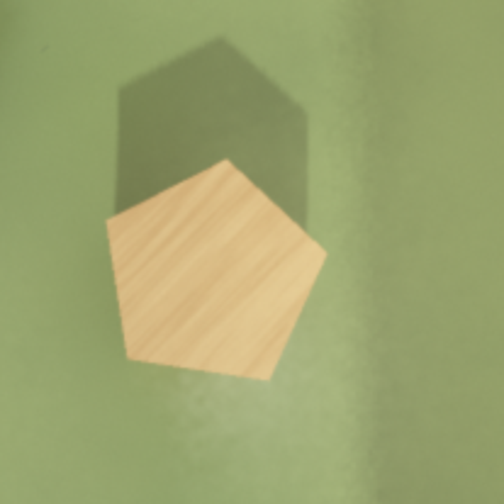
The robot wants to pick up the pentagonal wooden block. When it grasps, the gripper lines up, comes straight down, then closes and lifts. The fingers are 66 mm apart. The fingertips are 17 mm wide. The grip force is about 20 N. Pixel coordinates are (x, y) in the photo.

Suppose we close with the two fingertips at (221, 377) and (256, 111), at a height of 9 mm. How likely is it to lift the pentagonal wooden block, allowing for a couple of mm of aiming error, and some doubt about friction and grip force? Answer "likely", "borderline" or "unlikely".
borderline
